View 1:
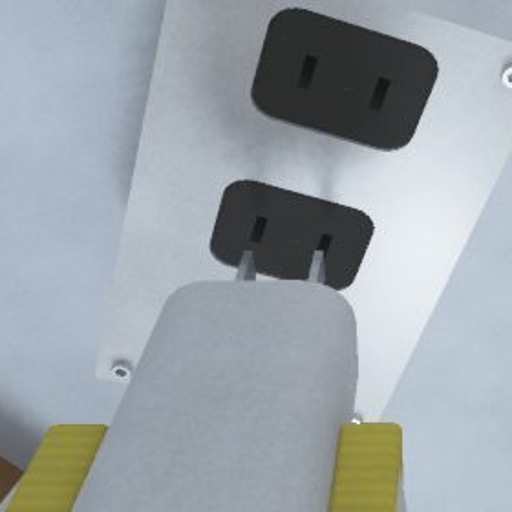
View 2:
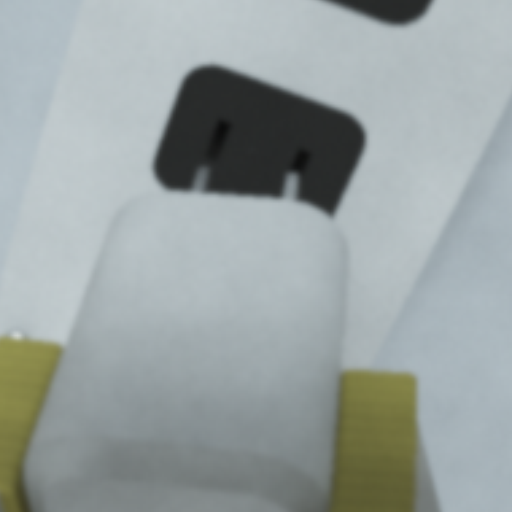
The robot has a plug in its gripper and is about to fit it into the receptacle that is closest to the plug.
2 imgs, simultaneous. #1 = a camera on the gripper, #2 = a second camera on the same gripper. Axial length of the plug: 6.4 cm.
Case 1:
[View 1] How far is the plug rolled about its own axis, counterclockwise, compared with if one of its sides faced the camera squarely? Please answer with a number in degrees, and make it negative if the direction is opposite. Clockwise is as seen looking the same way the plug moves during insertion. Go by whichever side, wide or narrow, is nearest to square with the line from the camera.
16.6
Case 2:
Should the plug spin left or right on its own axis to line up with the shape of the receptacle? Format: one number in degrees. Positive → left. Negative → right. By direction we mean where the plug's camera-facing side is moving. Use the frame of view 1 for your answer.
-19.0
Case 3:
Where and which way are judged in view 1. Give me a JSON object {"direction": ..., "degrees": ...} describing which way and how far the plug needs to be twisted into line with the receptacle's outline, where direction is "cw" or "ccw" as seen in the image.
{"direction": "cw", "degrees": 19.0}
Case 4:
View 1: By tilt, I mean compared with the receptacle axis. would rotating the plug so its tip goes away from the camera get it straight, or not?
no
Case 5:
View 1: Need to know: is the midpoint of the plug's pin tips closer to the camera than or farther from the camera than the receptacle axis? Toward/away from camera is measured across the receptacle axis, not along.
Closer
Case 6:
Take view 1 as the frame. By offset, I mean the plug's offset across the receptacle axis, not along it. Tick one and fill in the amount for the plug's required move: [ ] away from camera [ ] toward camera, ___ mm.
Away from camera, 1.3 mm
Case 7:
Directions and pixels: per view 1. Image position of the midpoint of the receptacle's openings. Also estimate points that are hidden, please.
(291, 238)
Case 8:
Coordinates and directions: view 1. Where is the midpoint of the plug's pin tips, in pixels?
(285, 263)
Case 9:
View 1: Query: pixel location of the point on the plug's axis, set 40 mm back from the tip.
(235, 444)
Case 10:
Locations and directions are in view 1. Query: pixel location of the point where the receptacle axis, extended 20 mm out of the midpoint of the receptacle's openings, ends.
(269, 319)
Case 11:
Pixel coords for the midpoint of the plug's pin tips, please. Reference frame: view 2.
(248, 186)
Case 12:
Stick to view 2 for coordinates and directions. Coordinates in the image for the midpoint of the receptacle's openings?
(257, 155)
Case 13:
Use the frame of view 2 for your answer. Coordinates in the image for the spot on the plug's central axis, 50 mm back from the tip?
(192, 450)
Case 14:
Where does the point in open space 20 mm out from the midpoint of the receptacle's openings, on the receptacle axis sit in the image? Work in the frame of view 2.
(244, 223)
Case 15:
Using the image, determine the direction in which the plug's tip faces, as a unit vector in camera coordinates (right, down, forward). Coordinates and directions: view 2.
[0.06, -0.52, 0.85]
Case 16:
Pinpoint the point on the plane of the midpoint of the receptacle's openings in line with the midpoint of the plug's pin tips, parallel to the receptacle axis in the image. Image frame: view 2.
(253, 161)
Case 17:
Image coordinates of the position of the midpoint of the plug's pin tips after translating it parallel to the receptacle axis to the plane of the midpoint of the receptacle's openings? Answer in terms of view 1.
(293, 233)
